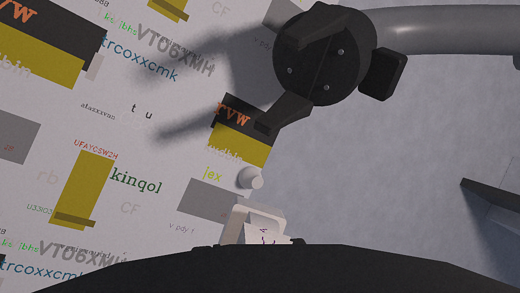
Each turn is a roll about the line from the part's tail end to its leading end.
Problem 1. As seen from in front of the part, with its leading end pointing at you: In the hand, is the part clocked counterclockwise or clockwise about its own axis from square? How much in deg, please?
23° counterclockwise

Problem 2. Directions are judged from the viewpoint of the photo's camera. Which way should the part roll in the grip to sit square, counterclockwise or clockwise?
counterclockwise

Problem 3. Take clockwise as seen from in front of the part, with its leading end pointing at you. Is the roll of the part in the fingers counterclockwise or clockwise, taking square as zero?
counterclockwise
